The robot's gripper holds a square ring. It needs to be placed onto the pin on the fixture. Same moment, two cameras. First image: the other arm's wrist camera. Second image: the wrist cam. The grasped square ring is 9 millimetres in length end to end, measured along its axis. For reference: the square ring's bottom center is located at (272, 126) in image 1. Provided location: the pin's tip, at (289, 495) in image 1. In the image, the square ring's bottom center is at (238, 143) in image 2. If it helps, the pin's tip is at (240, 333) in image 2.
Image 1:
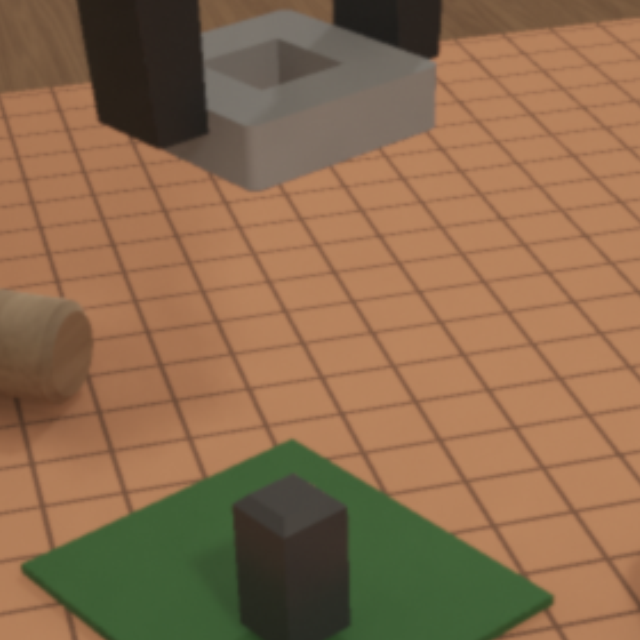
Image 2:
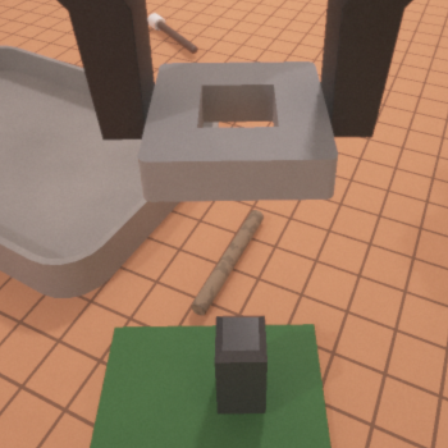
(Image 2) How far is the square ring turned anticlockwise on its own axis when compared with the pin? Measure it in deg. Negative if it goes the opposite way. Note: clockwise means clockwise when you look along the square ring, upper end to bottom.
0
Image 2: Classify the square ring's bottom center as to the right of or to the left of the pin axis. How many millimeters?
left, 0.1 mm
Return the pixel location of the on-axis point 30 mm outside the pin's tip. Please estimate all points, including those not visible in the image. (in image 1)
(281, 333)
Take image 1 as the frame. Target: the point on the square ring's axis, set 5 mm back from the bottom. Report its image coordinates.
(271, 93)
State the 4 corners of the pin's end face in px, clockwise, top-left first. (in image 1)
(248, 494), (293, 472), (330, 496), (285, 518)
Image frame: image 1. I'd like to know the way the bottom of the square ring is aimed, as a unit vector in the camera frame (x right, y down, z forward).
[0.02, 0.82, 0.56]
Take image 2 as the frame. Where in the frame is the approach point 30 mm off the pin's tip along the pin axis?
(239, 255)
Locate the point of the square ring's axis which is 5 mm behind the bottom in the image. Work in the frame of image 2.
(238, 123)
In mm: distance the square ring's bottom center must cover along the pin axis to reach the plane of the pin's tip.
63.4 mm
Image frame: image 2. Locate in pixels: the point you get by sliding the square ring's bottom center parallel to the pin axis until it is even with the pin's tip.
(240, 333)
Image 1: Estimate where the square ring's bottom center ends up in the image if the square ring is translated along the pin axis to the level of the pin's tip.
(289, 495)
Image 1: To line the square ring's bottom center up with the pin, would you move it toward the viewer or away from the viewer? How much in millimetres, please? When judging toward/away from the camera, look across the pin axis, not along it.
toward, 0.1 mm
